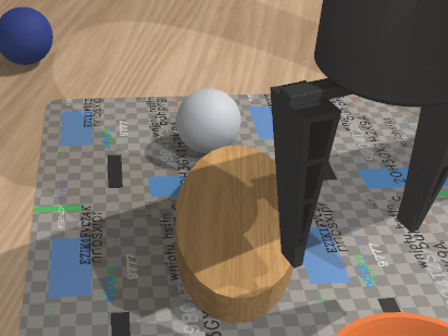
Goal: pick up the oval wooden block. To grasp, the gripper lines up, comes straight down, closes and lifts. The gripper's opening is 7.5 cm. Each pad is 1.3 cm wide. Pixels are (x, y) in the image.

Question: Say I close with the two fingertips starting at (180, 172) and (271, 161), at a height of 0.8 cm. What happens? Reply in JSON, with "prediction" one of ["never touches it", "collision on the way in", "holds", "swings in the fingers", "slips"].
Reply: {"prediction": "slips"}
